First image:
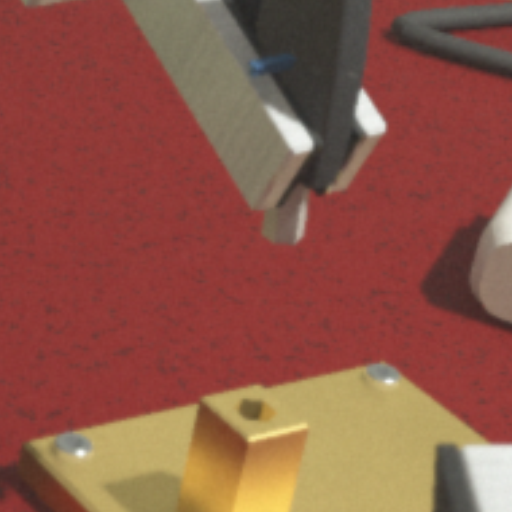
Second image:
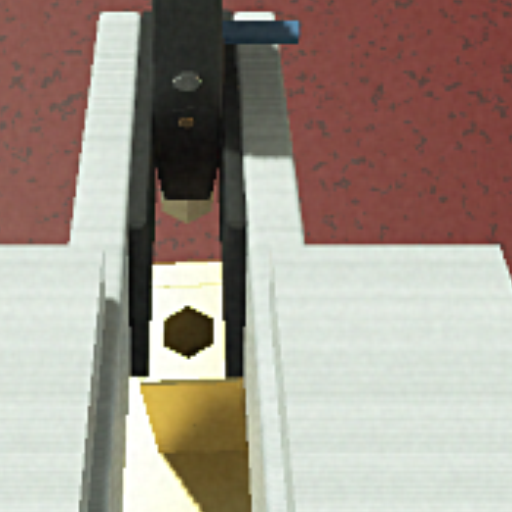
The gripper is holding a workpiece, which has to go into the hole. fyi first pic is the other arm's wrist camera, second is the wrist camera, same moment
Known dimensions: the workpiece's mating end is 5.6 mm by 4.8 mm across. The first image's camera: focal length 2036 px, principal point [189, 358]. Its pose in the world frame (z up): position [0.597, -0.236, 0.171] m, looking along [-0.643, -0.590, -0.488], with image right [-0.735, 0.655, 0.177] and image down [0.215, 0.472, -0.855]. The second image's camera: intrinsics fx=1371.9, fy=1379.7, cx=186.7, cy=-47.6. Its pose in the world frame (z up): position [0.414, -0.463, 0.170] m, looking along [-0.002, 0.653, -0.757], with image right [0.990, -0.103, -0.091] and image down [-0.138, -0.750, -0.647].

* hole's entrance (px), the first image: [255, 410]
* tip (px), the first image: [282, 235]
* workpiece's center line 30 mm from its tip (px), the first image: [313, 27]
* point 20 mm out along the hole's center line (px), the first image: [283, 286]
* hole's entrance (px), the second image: [188, 331]
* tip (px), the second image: [187, 199]
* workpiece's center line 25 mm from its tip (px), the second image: [187, 40]
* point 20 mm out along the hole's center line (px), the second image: [170, 243]
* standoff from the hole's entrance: 28.2 mm
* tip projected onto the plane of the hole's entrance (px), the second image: [210, 329]
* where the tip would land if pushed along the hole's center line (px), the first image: [241, 414]
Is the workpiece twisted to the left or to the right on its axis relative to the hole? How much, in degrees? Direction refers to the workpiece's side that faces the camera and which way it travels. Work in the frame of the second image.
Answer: 0°
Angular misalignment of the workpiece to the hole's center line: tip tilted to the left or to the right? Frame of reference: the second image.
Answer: left
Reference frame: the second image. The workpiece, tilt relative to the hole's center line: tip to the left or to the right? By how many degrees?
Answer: left, 5°
